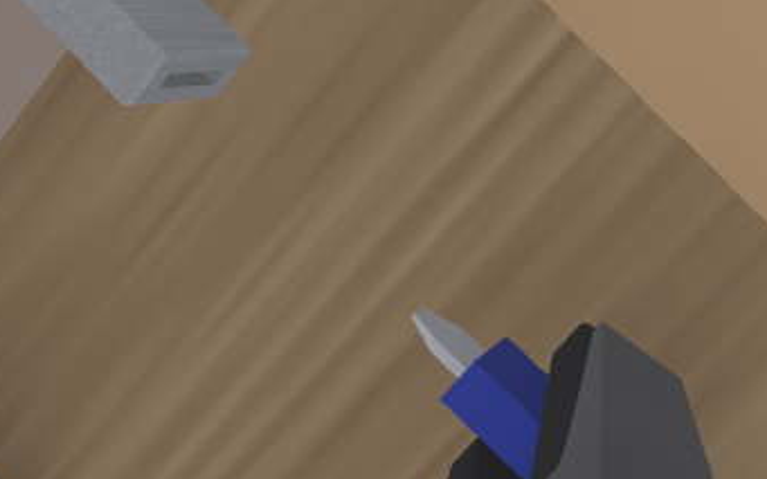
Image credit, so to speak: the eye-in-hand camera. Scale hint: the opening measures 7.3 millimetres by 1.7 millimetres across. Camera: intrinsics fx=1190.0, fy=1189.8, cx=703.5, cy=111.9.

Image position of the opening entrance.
(193, 79)
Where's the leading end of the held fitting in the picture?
(418, 312)
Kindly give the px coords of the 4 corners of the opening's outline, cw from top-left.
(169, 73), (225, 70), (214, 84), (158, 88)
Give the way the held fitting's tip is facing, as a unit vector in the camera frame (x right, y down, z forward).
[-0.73, -0.68, 0.07]
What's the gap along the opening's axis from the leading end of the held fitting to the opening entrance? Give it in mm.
24 mm
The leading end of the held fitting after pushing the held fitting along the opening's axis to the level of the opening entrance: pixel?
(266, 155)
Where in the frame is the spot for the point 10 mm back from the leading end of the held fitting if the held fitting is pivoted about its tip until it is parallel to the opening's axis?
(483, 380)
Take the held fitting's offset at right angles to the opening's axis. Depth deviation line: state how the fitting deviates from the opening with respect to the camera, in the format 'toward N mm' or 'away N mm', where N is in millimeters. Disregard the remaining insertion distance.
away 26 mm
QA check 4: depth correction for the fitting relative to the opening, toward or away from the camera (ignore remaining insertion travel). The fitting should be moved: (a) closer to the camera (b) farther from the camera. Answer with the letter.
a
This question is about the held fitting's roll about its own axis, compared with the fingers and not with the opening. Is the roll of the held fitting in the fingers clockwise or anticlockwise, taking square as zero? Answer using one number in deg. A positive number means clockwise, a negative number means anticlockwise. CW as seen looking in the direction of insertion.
+6
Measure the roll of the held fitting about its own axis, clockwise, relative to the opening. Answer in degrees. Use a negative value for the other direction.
+6
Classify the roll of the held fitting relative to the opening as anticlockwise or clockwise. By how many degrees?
Clockwise, 6 degrees
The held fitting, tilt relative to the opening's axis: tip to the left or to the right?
Left
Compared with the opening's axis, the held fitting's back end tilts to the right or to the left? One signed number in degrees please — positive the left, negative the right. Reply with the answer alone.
-2
